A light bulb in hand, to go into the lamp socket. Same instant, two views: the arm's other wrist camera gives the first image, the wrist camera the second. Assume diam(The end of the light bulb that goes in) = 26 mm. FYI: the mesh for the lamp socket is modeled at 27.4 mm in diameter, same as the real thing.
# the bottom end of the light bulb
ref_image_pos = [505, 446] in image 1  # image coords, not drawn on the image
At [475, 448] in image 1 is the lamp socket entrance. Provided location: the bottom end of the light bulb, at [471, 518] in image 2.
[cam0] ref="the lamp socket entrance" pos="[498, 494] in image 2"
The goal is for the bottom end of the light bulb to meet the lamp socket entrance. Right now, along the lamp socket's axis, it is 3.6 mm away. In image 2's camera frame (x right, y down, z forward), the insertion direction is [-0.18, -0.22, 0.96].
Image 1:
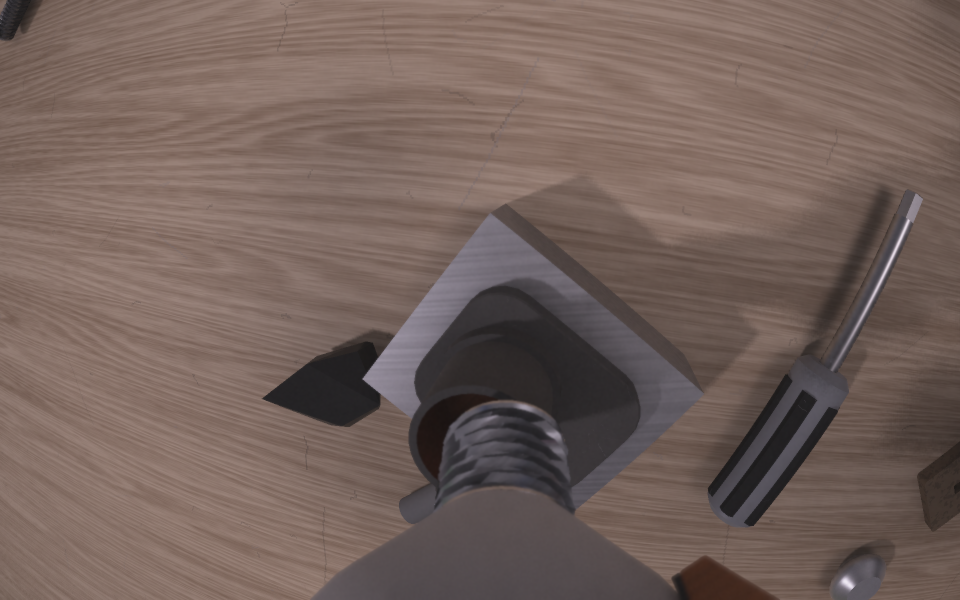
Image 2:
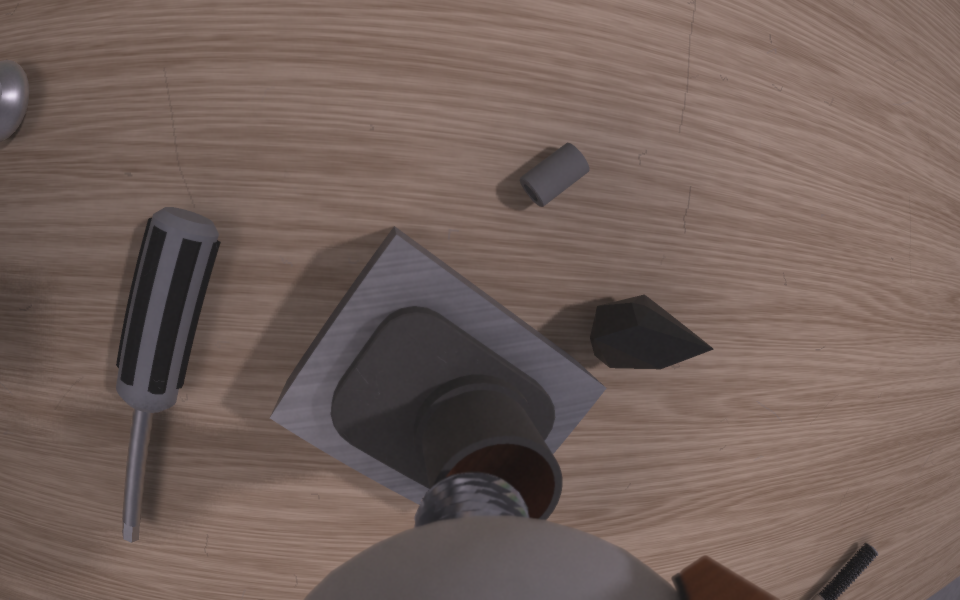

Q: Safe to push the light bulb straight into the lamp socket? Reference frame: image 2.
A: Not yet. Tilt the light bulb's tail end 5° right and 10° to the far side, pivoting on its leading end. Shift the light bulb 7.8 mm right and 1.6 mm to the near side. Then slide it straight in.
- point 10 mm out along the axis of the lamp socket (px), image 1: [466, 473]
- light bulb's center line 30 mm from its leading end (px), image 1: [502, 559]
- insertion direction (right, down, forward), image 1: [0.18, -0.27, 0.95]
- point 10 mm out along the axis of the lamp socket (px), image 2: [508, 519]
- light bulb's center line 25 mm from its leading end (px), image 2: [477, 581]
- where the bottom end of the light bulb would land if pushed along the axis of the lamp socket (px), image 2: [469, 509]
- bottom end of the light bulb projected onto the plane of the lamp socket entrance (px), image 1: [507, 437]
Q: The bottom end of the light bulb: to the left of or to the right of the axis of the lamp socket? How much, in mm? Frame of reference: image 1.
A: right, 6.0 mm
